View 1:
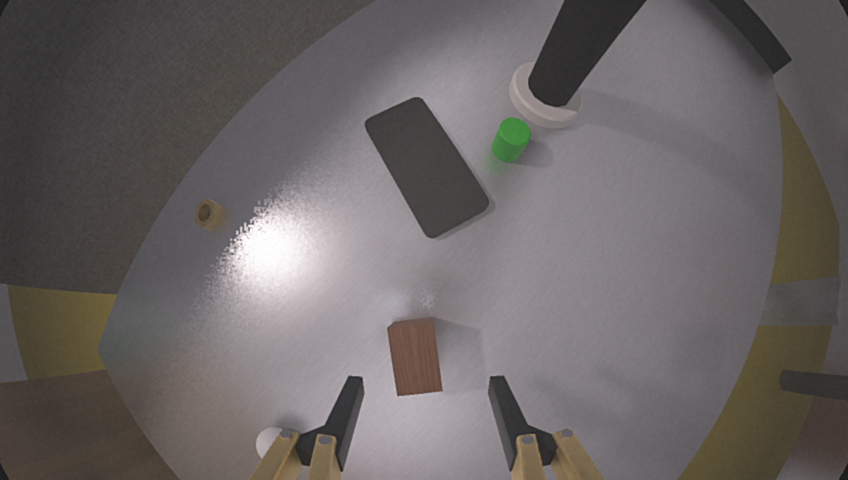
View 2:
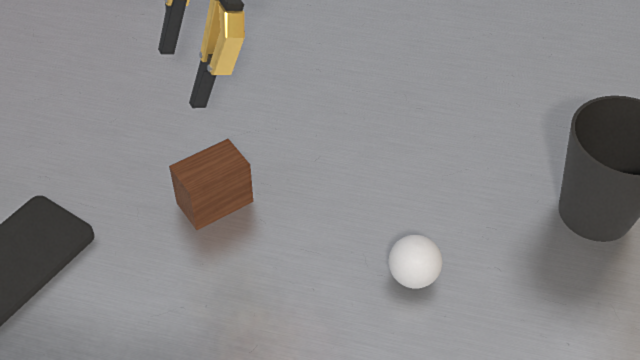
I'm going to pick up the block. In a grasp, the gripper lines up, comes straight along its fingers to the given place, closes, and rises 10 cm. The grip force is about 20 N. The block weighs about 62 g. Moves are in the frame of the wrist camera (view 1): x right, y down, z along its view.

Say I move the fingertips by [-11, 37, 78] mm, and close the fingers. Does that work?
No.
